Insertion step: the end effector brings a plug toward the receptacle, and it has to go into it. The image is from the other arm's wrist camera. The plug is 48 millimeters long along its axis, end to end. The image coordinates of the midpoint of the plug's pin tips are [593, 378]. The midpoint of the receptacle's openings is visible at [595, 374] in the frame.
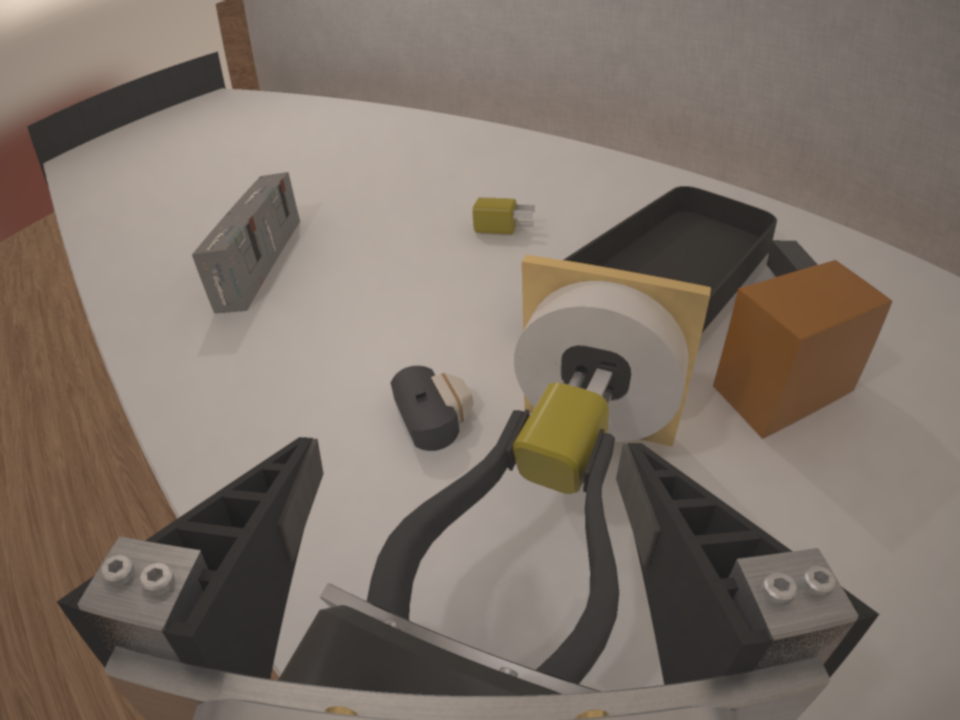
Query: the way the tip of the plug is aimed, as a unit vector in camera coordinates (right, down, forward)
[0.48, -0.67, 0.57]

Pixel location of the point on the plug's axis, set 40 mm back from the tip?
[553, 455]

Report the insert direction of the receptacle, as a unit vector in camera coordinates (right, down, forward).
[0.39, -0.61, 0.70]

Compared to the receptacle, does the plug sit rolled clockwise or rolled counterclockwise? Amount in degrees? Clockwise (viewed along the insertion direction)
Counterclockwise, 4 degrees

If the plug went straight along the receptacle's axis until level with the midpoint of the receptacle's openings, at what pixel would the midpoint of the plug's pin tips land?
[595, 374]

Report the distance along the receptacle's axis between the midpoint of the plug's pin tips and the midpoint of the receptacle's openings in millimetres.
3.0 mm

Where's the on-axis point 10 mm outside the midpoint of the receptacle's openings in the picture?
[589, 390]

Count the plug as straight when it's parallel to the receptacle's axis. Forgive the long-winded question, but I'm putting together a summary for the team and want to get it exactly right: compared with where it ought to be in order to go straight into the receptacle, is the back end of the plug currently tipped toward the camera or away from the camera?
Away

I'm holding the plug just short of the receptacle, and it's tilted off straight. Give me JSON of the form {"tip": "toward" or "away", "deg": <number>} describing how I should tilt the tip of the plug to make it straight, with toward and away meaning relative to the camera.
{"tip": "away", "deg": 8}

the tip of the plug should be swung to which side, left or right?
left

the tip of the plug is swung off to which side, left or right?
right
